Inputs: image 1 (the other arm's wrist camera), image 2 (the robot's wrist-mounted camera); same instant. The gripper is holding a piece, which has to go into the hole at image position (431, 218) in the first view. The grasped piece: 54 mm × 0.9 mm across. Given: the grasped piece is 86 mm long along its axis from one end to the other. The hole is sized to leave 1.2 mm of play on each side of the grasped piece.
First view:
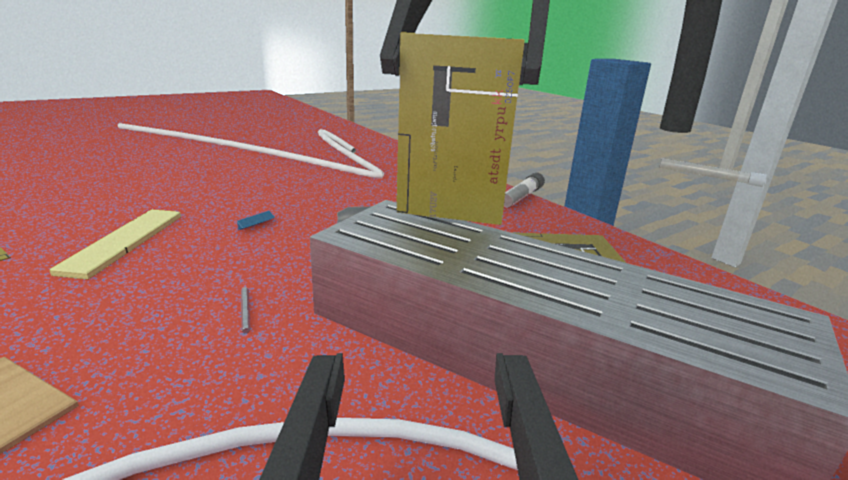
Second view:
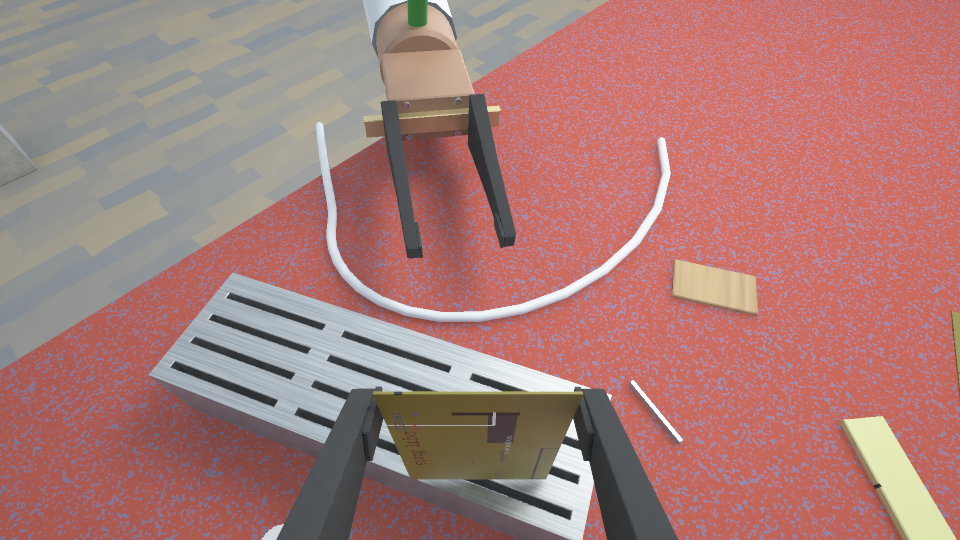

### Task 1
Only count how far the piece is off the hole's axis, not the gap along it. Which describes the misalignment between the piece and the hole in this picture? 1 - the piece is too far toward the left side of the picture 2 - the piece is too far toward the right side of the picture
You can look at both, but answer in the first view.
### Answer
2
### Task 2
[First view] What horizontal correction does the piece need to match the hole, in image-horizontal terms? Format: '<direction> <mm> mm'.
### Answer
left 9 mm
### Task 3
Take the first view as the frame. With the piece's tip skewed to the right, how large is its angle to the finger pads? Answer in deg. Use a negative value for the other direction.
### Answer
0
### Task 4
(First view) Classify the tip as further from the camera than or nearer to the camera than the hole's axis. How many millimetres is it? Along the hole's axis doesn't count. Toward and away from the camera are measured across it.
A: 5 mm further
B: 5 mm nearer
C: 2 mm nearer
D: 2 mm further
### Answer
B
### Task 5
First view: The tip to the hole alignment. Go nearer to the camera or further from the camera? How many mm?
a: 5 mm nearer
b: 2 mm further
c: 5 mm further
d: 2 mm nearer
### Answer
c
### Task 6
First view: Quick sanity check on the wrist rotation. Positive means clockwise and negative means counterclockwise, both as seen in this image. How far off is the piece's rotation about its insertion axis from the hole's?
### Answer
-20°
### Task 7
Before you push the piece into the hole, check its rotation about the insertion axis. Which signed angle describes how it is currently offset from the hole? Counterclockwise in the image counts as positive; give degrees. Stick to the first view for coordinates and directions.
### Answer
+20°
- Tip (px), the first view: (448, 218)
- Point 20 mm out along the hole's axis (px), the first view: (433, 181)
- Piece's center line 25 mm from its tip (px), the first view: (451, 171)
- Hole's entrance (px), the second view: (501, 489)
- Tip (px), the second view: (478, 478)
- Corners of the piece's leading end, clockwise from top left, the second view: (414, 477), (542, 477), (542, 479), (414, 479)
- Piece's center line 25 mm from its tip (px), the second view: (478, 460)
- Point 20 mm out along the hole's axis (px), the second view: (503, 476)
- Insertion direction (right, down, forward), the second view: [0.00, 0.60, 0.80]
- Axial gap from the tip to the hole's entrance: 2 mm
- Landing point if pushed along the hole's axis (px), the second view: (478, 479)
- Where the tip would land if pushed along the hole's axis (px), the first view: (447, 223)
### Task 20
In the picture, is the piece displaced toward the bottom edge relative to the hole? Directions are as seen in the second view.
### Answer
No
